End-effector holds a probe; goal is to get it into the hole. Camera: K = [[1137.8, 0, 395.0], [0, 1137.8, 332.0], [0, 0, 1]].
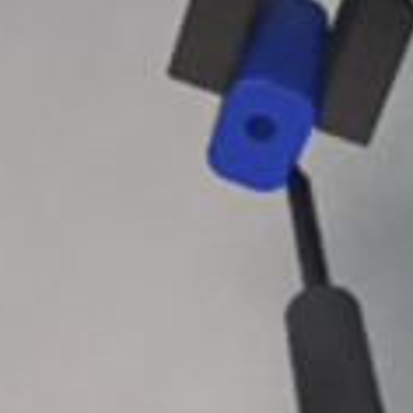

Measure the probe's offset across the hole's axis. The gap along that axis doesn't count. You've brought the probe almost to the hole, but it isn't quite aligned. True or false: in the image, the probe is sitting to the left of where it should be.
False
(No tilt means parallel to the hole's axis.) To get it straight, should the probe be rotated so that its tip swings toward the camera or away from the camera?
Toward the camera
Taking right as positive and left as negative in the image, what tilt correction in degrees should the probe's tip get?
11°
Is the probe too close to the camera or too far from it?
Too far
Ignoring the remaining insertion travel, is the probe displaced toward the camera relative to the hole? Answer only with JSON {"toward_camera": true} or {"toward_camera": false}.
{"toward_camera": false}
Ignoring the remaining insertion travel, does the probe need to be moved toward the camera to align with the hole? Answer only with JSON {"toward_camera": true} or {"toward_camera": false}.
{"toward_camera": true}
